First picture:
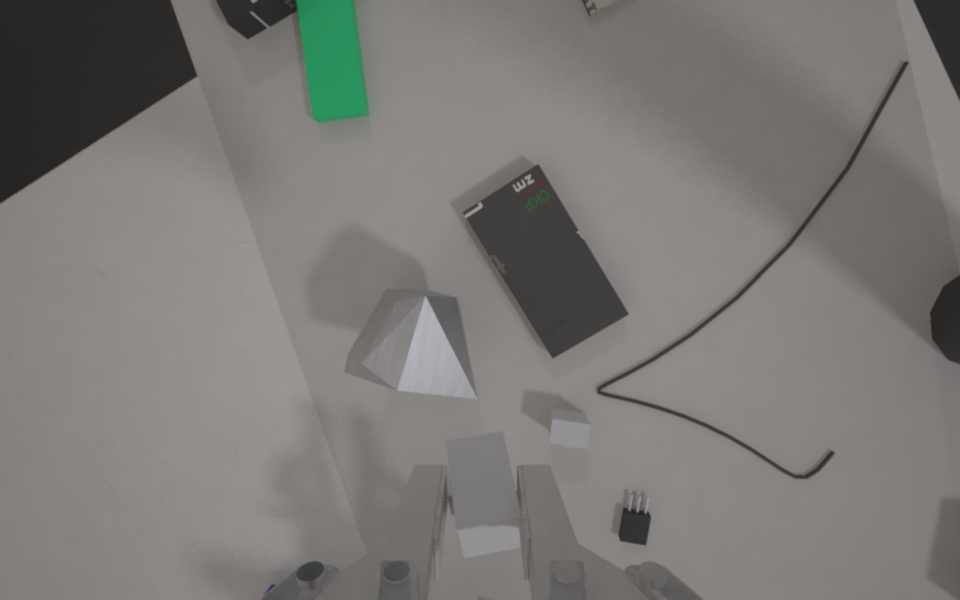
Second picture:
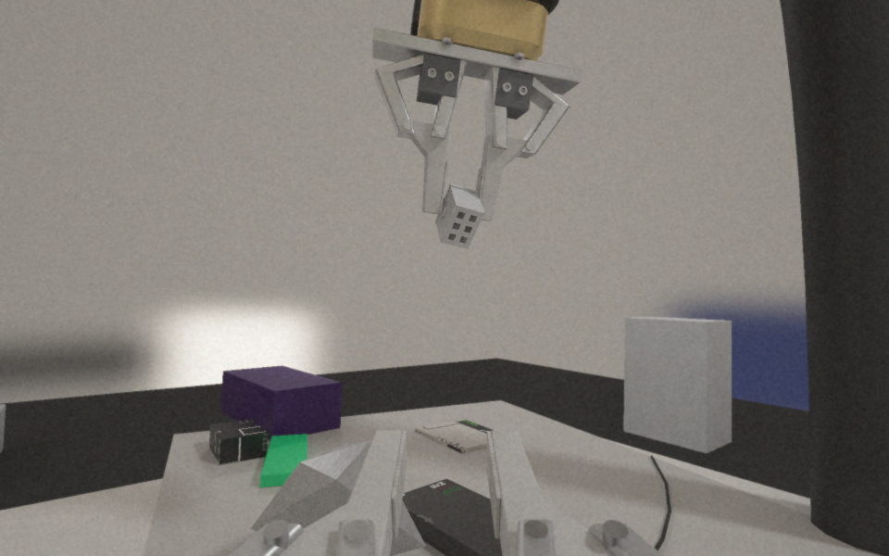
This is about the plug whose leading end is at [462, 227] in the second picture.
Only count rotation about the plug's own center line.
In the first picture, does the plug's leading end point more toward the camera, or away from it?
Away
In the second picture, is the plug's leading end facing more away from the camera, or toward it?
Toward
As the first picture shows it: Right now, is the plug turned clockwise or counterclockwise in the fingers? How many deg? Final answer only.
Counterclockwise, 9 degrees
